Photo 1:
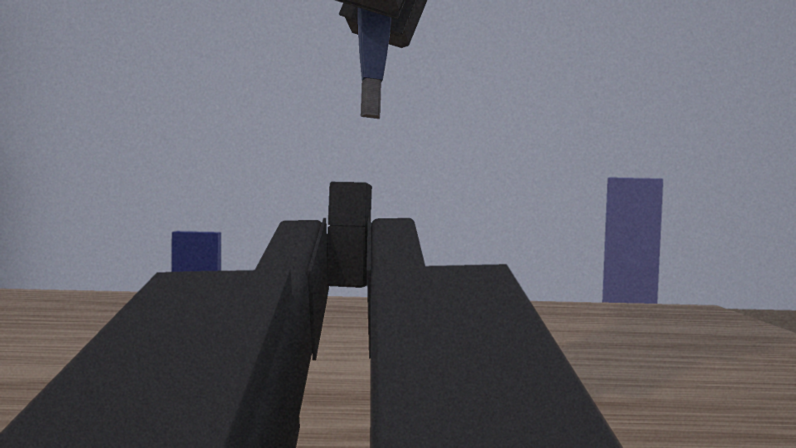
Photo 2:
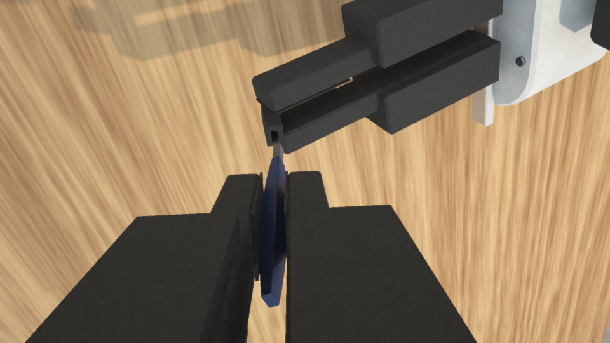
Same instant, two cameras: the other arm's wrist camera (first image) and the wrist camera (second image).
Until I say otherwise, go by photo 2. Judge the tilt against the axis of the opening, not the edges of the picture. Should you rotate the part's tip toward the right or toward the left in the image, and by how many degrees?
Toward the left, 9°

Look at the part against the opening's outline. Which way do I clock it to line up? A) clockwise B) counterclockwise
A

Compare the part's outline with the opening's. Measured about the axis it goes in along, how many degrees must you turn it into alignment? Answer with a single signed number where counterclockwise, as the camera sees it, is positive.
-22 degrees

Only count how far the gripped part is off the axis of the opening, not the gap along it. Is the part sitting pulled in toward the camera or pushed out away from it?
Pulled in toward the camera, 4.0 mm.

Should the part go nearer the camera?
No

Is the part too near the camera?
Yes
